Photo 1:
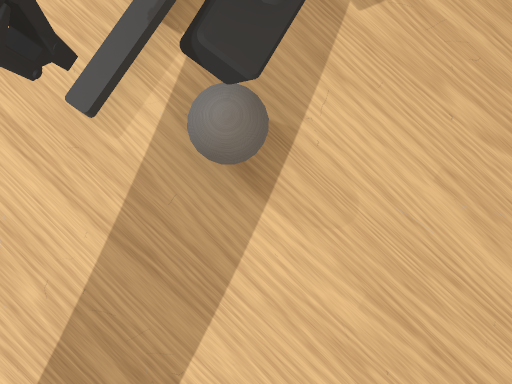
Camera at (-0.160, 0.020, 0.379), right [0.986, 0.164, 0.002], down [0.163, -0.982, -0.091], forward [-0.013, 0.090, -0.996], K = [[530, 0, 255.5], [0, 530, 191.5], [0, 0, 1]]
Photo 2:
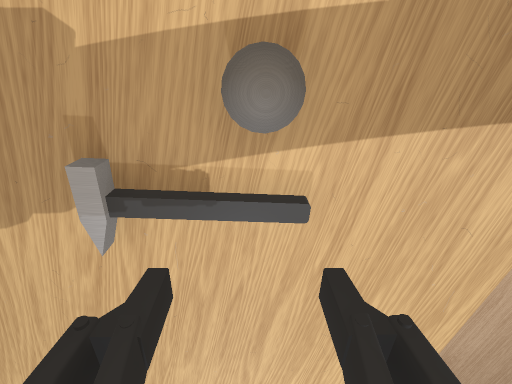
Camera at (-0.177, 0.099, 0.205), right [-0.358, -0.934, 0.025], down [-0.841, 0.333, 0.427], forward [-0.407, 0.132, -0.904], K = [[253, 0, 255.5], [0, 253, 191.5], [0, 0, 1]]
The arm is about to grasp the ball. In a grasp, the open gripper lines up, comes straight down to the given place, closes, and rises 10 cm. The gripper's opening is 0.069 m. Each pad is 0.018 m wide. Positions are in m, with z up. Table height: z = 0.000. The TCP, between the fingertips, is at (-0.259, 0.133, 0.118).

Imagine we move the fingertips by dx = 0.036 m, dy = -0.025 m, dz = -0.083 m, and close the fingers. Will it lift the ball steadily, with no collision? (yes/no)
no
